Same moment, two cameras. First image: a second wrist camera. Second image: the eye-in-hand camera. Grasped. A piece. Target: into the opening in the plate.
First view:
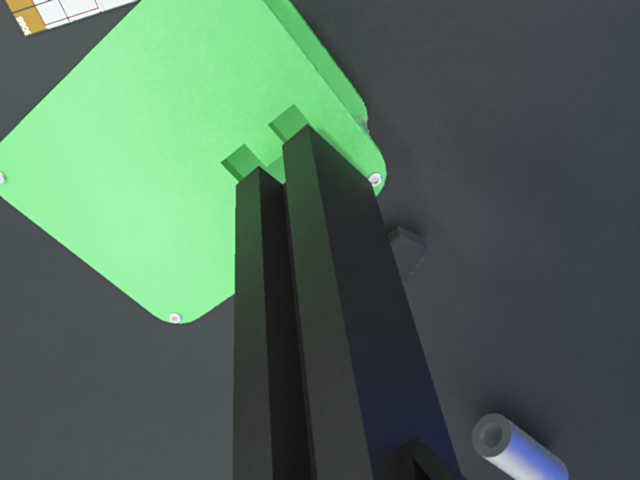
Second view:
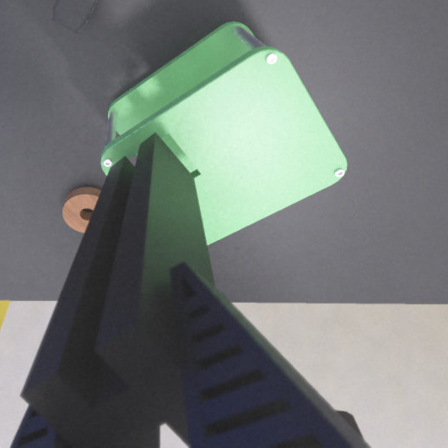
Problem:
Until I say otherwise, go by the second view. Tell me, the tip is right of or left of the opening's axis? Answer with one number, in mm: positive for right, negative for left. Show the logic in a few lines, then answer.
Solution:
Tip at (151, 172), opening at (161, 168)
Gap along the axis ≈ 5.4 mm
Pushed straight in, it lands at (151, 165)
Its miss has a component of 9.6 px left
Scale that way ≈ 2.14 px/mm
Offset = 9.6 / 2.14 = 4.5 mm
=> -4.5
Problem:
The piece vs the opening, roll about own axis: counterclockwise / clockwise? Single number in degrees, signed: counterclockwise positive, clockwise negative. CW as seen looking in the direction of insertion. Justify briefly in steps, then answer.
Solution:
Across its tip, its midline runs from (129, 188) to (174, 154)
Matched to the opening, that would run from (127, 186) to (176, 156)
So it's rolled about 4° counterclockwise
=> 4
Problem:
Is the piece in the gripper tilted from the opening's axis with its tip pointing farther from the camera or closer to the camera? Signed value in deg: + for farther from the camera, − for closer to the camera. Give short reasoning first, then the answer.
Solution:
If it were straight, the piece would be seen about 35° from end-on
It's seen about 23° from end-on
Its rear end leans 35 - 23 = 12° closer to the camera, so its tip points farther from the camera
=> 12
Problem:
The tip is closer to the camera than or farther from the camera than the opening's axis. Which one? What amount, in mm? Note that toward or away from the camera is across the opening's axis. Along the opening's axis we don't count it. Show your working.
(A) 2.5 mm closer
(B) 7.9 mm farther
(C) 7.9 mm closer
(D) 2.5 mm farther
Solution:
The second view: tip at (151, 172), opening at (161, 168)
The first view: tip at (304, 183), opening at (287, 169)
Let g be the gap along the axis, d the offset away from the second view's camera, and s the offset to the right in the second view
s ≈ -4.5 mm
In the second view it looks 1.0 mm out along the axis: 0.57 g + 0.82 d + 0.02 s = 1.0
In the first view it looks 3.5 mm out along the axis: 0.41 g - 0.89 d + 0.21 s = 3.5
Solving: g = 5.5 mm, d = -2.5 mm
=> A
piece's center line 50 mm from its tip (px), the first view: (326, 330)
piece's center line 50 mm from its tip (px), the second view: (145, 232)
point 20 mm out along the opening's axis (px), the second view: (164, 196)
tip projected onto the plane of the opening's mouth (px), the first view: (304, 175)
